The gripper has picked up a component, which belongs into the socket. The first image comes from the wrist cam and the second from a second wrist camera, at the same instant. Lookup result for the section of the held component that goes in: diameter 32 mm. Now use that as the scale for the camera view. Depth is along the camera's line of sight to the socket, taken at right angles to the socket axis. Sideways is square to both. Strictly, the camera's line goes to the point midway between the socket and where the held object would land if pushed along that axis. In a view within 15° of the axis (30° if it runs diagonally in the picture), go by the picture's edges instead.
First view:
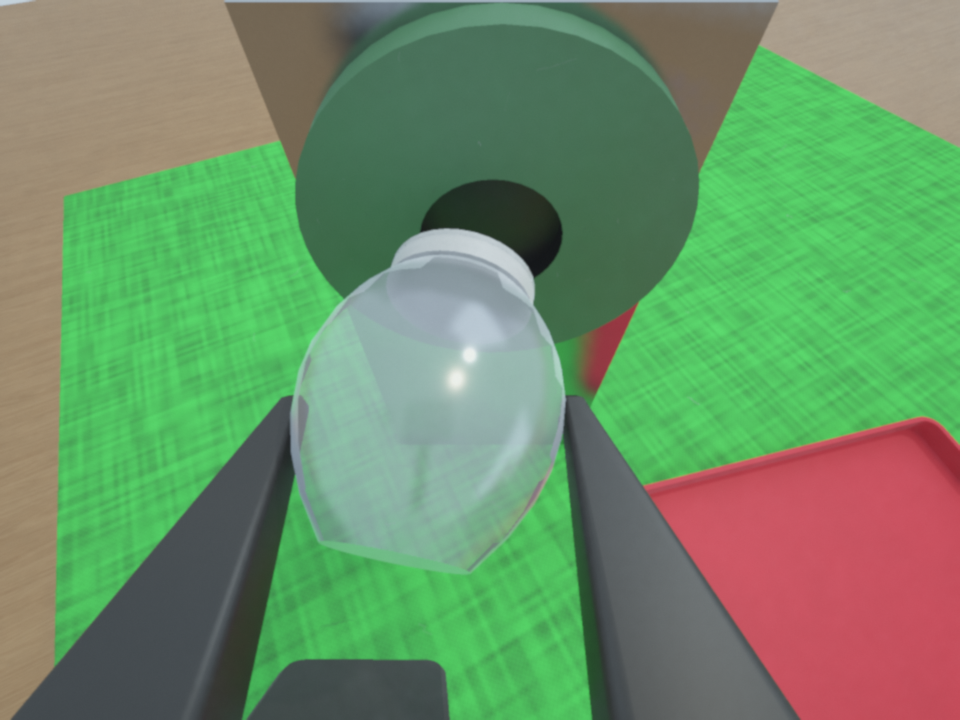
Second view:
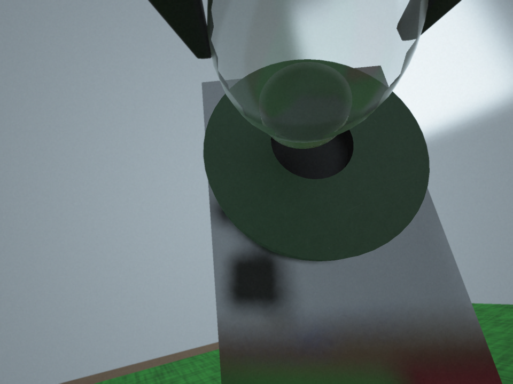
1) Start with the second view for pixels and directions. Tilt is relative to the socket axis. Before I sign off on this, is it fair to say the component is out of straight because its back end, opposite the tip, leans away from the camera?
No

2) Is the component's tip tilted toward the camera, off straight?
No.

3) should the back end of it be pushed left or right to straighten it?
right

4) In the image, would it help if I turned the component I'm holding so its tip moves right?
No

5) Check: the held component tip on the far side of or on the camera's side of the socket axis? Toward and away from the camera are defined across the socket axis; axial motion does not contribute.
Far side

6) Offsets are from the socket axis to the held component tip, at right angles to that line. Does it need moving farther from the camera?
No.
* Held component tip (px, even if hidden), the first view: [466, 270]
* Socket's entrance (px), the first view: [491, 242]
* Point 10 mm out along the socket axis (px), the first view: [491, 271]
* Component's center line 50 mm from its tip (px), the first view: [412, 489]
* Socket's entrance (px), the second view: [312, 141]
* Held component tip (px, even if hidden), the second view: [303, 115]
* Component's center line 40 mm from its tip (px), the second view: [308, 16]
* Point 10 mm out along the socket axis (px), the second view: [317, 127]
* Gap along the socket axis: 13.7 mm
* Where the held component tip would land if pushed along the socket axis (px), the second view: [297, 134]
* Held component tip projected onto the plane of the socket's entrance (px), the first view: [467, 230]
